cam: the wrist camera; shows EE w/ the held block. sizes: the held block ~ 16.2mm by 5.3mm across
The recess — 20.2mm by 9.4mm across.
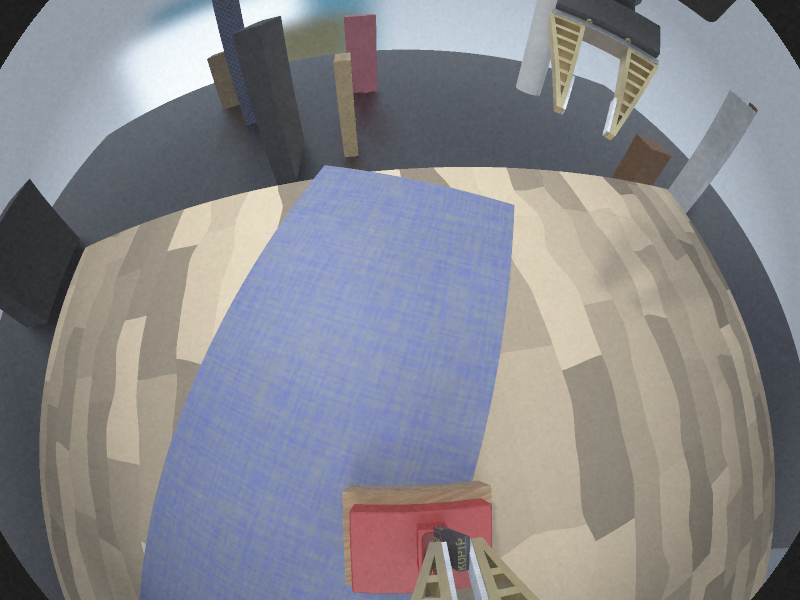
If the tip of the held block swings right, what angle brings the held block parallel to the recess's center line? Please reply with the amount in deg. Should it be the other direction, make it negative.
+15

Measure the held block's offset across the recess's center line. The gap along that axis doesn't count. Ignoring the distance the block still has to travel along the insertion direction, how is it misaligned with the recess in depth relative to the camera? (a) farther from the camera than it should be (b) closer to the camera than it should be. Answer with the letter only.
b

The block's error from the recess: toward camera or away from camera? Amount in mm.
Toward camera, 5.0 mm.

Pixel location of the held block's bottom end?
x=438, y=541

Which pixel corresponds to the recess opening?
x=433, y=551

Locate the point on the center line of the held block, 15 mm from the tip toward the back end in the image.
x=452, y=548

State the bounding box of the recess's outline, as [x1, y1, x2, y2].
[423, 532, 443, 569]

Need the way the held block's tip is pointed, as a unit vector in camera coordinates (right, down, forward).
[-0.27, 0.52, 0.81]

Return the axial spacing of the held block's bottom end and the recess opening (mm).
1.3

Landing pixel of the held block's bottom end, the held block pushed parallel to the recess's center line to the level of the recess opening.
x=438, y=540

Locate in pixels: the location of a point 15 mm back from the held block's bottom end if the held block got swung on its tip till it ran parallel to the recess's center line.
x=444, y=551

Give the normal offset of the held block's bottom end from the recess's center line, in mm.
6.5
